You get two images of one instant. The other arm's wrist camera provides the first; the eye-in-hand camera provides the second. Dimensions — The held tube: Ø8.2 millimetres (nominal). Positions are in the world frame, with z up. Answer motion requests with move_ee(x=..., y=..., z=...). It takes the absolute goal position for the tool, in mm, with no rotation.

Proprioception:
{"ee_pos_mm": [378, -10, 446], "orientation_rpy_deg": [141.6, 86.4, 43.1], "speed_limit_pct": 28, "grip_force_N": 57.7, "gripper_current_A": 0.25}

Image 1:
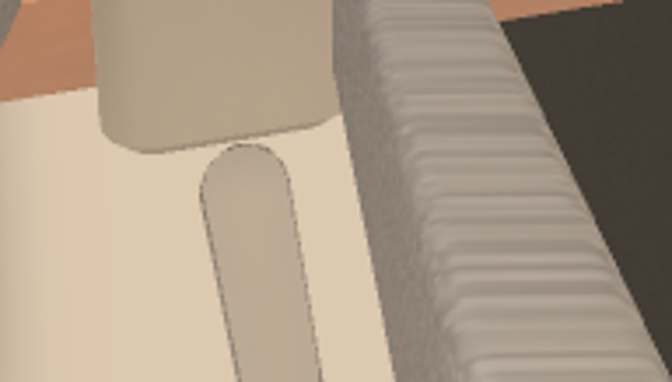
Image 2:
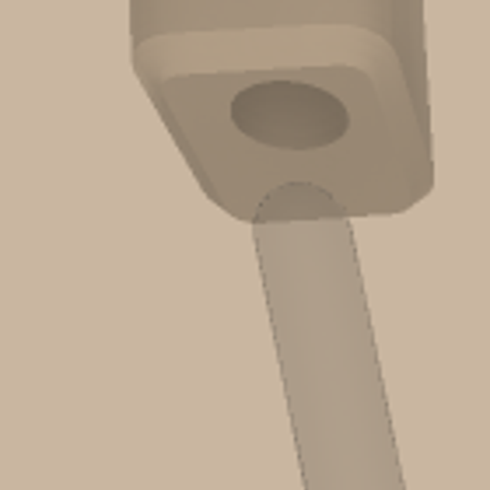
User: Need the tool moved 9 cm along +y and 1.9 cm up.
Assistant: move_ee(x=378, y=80, z=465)
